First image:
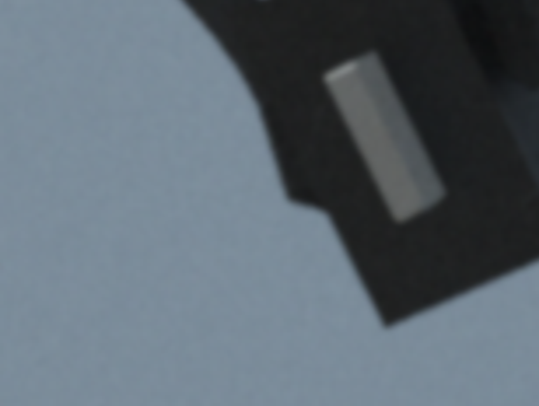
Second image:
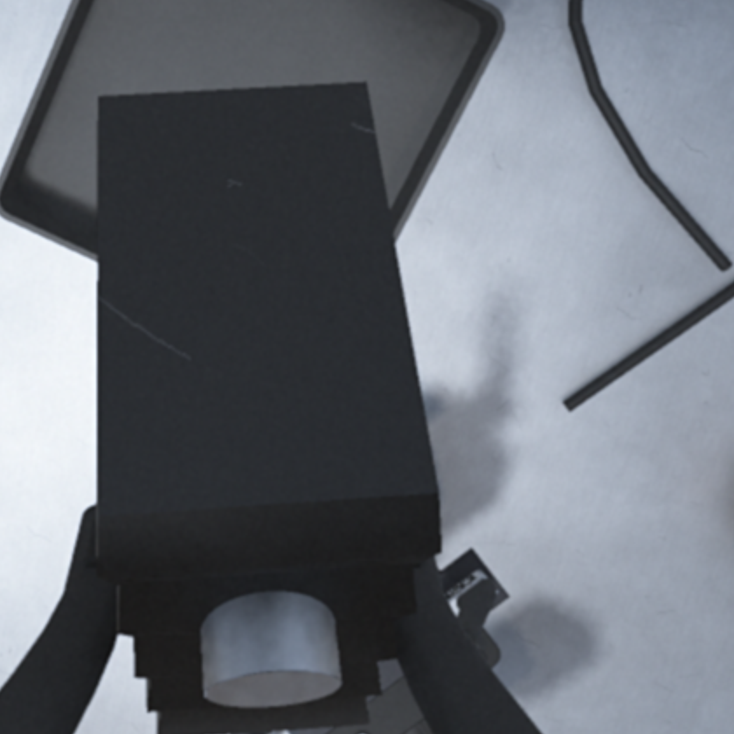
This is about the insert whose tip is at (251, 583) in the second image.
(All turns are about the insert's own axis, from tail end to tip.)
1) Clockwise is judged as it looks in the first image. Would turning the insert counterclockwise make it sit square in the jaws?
yes
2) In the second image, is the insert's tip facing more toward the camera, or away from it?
away
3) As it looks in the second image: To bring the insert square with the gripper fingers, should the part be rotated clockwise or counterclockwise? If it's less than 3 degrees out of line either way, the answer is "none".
clockwise
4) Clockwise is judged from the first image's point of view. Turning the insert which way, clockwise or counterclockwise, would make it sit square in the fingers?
counterclockwise
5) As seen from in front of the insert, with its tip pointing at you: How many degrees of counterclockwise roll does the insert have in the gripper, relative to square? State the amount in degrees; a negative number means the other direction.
-4
